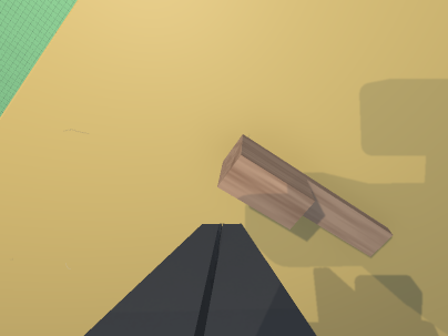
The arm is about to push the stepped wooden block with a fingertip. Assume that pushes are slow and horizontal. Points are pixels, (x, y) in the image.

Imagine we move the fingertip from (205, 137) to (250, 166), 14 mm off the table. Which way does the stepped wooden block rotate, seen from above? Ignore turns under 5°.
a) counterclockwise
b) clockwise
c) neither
c

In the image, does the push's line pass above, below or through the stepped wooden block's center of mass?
Through it

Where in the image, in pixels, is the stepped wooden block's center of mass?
(287, 191)
